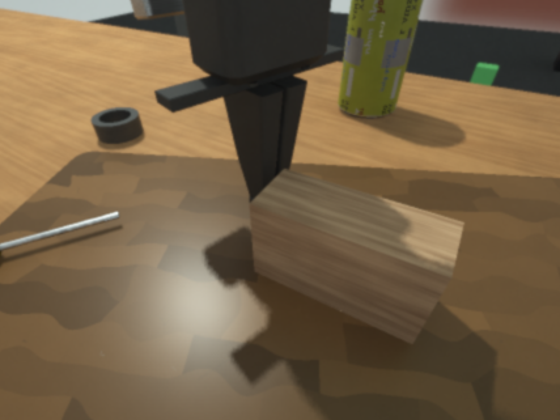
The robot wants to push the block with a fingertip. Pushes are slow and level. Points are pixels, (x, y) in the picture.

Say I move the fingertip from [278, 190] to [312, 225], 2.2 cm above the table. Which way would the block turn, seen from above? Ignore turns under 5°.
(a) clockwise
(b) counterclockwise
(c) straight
b
